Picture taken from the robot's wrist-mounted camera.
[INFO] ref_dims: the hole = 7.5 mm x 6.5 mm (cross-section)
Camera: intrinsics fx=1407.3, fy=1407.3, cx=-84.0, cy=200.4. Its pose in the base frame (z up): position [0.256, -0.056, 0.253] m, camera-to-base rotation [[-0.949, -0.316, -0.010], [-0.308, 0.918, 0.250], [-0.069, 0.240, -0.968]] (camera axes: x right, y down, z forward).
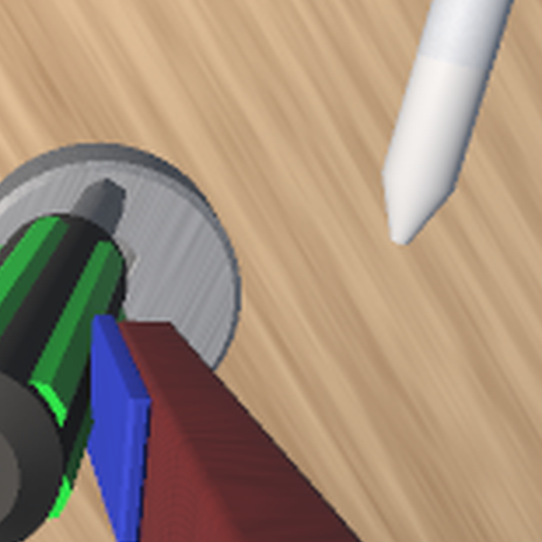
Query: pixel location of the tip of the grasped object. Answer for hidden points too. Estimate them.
(105, 198)

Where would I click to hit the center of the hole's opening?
(115, 259)

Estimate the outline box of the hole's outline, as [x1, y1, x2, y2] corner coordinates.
[94, 240, 135, 278]

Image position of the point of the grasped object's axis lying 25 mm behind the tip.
(88, 229)

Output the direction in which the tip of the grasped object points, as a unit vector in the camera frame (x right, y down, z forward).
[0.22, -0.18, 0.96]

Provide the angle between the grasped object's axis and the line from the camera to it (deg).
12

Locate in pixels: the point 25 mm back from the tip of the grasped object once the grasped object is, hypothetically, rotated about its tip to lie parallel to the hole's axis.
(116, 240)

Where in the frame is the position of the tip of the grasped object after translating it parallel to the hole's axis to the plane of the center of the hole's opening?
(101, 181)

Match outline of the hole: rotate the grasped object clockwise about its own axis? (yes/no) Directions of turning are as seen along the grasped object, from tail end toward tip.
yes

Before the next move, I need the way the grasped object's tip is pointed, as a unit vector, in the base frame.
[-0.17, 0.01, -0.99]

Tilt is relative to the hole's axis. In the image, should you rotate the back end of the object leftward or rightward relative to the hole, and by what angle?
Rightward, 8°

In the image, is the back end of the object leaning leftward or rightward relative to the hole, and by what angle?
Leftward, 8°

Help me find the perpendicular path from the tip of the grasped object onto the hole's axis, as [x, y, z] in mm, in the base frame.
[-6.9, 12.2, 0.0]

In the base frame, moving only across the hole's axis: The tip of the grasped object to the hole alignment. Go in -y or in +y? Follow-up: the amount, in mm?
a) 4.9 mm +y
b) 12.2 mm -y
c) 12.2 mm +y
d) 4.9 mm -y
c

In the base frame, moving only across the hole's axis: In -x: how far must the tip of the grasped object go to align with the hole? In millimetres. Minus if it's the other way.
6.9

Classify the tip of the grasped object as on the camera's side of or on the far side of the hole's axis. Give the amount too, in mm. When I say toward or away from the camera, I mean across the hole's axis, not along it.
14.0 mm to the camera's side

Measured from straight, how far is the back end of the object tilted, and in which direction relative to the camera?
6°, toward the camera

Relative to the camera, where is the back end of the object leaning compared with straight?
Toward the camera
